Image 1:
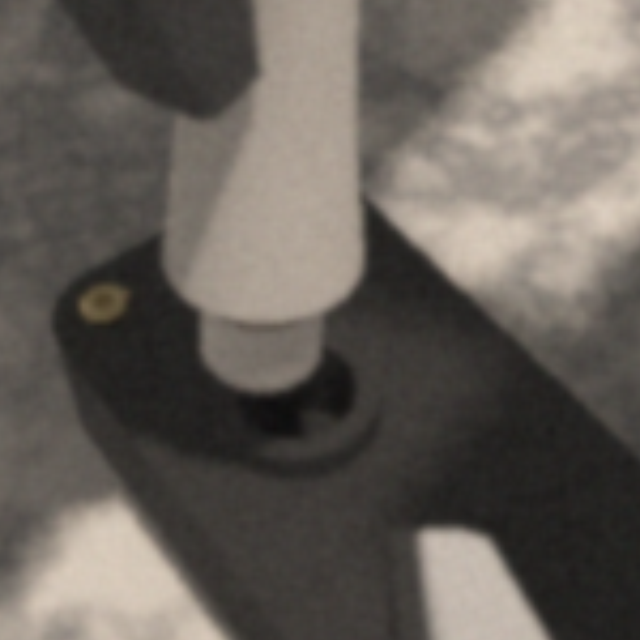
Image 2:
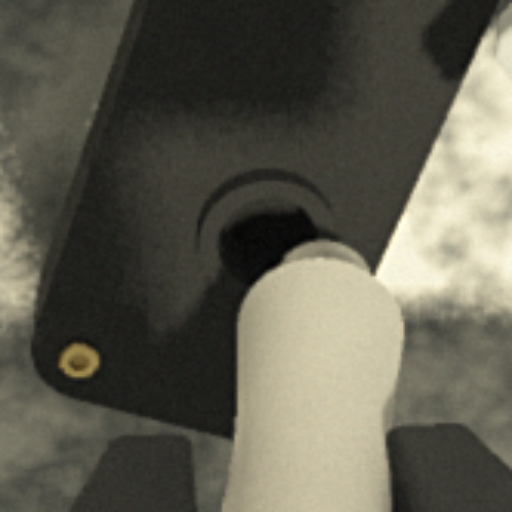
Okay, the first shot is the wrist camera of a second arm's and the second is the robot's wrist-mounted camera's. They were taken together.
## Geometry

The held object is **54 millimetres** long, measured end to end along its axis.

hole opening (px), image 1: (296, 389)
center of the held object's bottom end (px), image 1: (261, 351)
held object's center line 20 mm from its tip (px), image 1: (265, 144)
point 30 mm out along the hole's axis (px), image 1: (257, 128)
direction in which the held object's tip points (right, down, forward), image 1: [-0.02, 0.76, 0.65]
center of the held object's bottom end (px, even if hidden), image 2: (323, 281)
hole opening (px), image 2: (268, 243)
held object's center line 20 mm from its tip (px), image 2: (316, 392)
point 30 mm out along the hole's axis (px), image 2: (302, 407)
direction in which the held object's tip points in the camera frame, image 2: [0.11, -0.40, 0.91]
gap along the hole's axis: 0.0102 m
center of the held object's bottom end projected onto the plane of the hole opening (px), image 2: (310, 234)
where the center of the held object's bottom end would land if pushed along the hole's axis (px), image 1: (274, 430)

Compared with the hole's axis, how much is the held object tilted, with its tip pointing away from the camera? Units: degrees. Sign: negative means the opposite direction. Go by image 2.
4

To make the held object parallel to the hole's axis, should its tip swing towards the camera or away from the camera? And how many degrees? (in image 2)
towards, 4 deg

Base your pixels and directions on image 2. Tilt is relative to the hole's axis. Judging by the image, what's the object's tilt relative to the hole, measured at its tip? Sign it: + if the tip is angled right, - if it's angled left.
9°

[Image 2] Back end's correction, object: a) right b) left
a

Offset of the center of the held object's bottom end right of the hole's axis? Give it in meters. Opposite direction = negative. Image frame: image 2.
0.0045

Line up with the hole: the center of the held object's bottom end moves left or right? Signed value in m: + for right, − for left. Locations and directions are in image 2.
-0.0045
